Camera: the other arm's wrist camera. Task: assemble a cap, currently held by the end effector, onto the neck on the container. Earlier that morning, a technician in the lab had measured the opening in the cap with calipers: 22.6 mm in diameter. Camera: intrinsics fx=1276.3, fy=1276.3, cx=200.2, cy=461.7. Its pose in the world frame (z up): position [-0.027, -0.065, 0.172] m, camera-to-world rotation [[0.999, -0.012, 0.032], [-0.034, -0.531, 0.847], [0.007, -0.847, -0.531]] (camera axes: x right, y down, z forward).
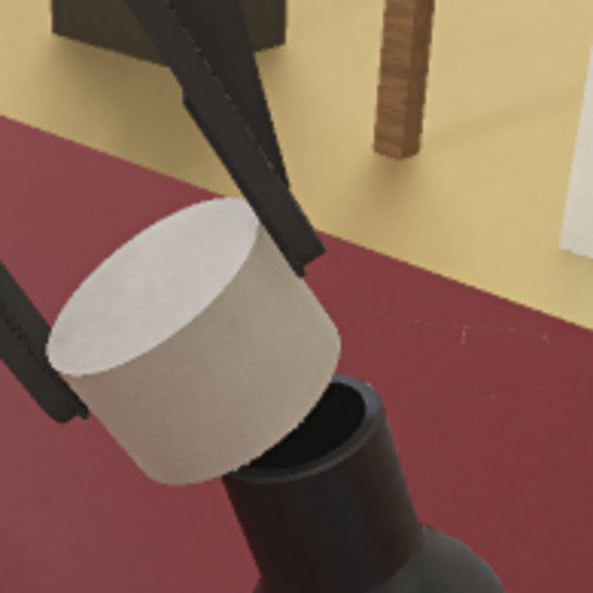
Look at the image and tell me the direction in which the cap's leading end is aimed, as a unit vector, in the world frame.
[0.56, 0.06, -0.83]
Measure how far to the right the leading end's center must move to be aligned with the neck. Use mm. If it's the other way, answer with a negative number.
5
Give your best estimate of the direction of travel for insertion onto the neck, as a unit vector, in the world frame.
[0.33, 0.04, -0.94]
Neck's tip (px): [294, 423]
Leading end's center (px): [236, 396]
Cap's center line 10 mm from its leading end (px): [188, 333]
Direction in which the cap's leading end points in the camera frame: [0.55, 0.66, 0.51]
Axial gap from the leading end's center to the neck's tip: 6 mm
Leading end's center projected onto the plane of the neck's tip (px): [252, 438]
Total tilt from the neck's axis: 15°
